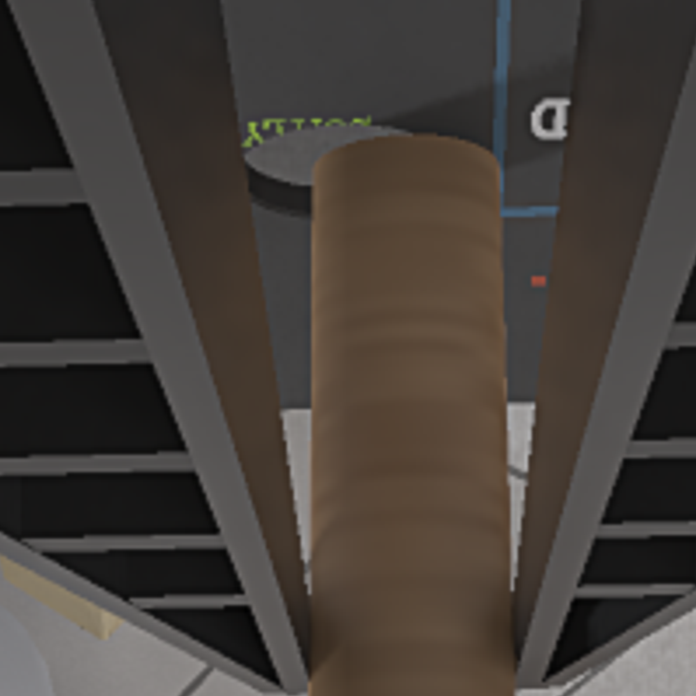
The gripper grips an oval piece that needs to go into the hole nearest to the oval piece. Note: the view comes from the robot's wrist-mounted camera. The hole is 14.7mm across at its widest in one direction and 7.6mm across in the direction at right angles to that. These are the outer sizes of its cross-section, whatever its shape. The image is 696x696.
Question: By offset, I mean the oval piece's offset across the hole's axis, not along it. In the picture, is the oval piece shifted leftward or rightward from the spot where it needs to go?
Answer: It's shifted rightward.

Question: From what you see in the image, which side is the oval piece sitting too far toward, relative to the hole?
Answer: The right

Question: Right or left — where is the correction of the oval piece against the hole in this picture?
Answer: Left

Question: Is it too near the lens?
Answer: Yes

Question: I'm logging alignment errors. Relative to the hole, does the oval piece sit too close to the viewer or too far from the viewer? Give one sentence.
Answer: It sits too close to the viewer.

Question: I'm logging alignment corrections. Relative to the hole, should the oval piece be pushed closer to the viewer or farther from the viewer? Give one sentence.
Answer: It should be pushed farther from the viewer.
